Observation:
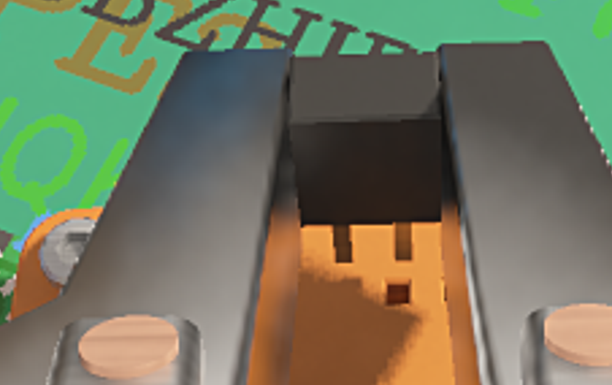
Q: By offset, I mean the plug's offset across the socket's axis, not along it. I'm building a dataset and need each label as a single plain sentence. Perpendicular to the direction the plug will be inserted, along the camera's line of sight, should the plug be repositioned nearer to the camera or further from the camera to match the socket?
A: It should be repositioned nearer to the camera.
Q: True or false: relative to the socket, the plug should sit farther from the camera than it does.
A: False
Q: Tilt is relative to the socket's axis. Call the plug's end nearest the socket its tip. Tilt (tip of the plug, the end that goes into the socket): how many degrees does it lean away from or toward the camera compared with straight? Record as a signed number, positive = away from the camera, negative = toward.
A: -3°
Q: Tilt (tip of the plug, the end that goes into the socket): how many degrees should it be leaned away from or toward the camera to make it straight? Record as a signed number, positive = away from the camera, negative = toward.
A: 3°
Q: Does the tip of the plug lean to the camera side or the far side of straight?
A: It leans to the camera side, by 3°.
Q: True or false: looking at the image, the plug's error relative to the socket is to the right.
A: False
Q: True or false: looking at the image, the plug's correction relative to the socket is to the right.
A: True
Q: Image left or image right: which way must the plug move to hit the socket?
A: Image right
